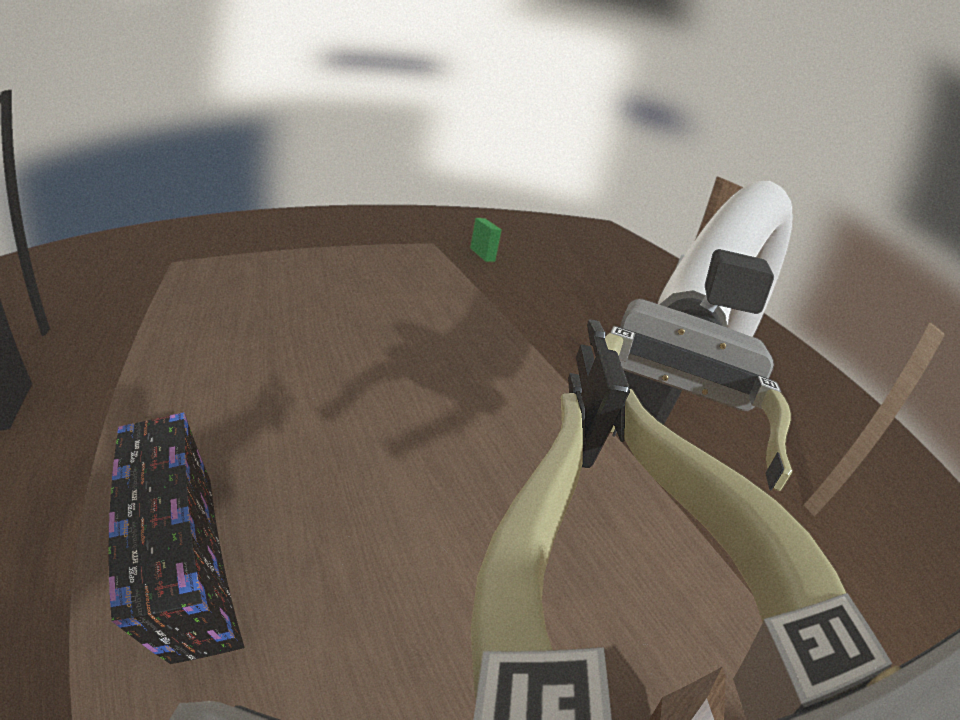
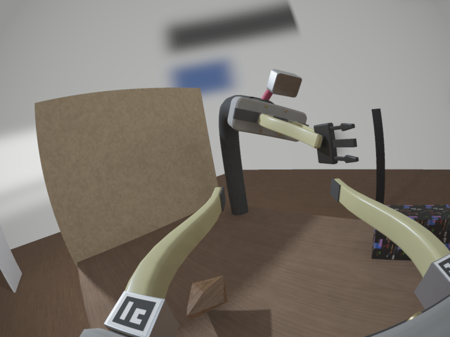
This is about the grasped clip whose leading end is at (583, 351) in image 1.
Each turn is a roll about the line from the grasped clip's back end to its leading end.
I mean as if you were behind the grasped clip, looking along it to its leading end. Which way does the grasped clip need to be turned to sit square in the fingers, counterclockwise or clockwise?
Counterclockwise
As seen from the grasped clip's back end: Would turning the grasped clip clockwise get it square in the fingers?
No
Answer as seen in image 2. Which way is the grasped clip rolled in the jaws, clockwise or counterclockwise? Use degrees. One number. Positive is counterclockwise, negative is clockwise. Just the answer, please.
18
